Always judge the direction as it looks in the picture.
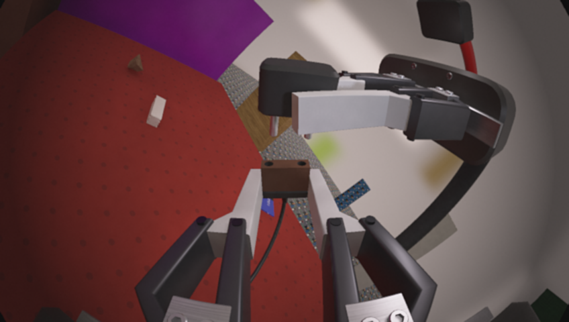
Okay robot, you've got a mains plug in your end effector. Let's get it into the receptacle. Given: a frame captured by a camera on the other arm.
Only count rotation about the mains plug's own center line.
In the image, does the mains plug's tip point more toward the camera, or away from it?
away

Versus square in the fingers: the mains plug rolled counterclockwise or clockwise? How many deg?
clockwise, 16 deg
